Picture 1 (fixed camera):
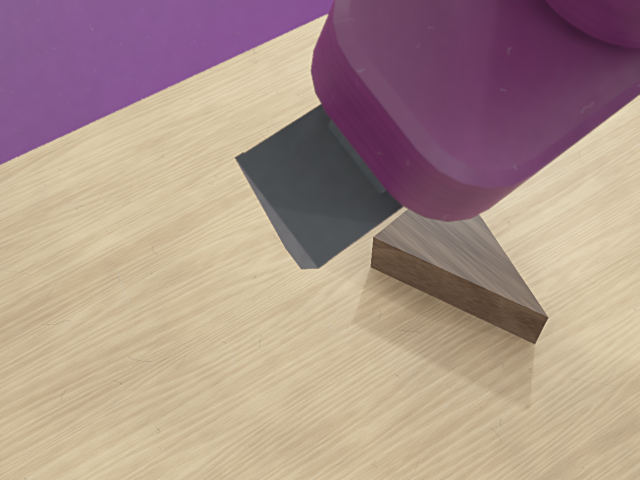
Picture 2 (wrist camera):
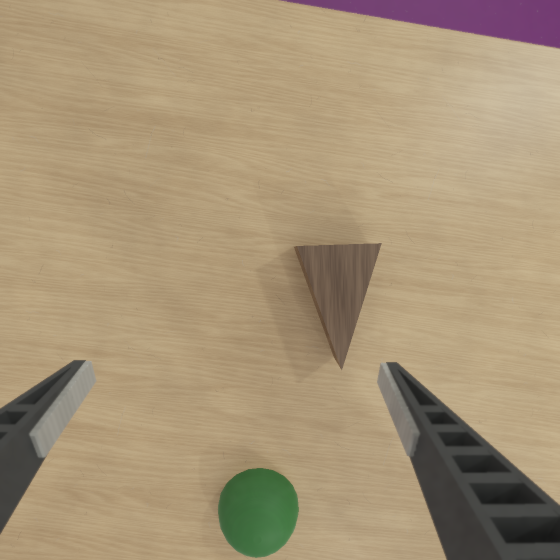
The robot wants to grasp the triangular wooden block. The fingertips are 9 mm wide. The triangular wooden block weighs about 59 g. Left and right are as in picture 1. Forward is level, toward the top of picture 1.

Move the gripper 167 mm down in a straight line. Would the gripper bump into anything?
Yes.
